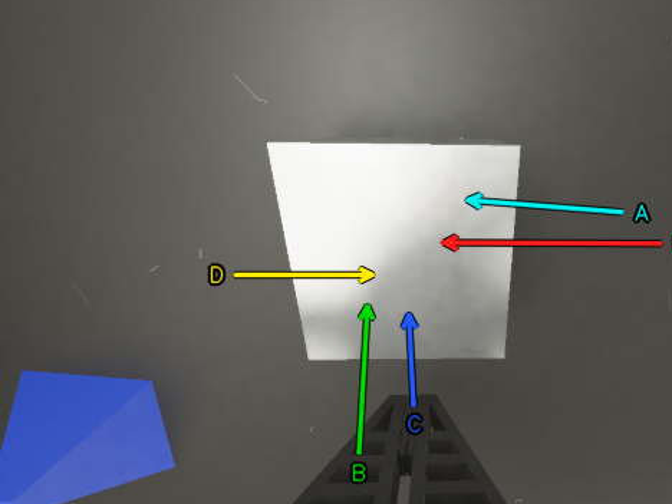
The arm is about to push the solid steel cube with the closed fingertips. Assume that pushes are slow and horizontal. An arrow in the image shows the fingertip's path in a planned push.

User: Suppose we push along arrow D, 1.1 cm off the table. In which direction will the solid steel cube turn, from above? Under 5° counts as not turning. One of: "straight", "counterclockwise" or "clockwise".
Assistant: counterclockwise
